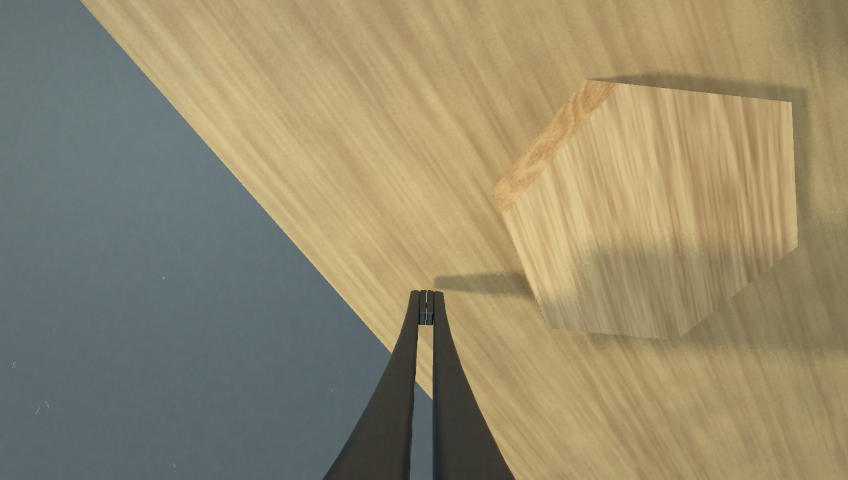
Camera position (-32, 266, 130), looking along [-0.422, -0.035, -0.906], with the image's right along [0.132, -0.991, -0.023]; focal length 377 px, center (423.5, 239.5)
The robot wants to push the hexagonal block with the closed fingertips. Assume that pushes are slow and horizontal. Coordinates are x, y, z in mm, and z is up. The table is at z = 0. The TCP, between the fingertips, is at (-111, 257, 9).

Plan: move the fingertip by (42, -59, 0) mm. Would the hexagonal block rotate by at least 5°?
No.

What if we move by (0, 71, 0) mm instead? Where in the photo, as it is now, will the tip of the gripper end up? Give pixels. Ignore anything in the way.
(238, 272)

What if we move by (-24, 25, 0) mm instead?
(357, 337)

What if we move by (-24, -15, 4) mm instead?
(455, 354)

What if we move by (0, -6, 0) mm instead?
(443, 297)
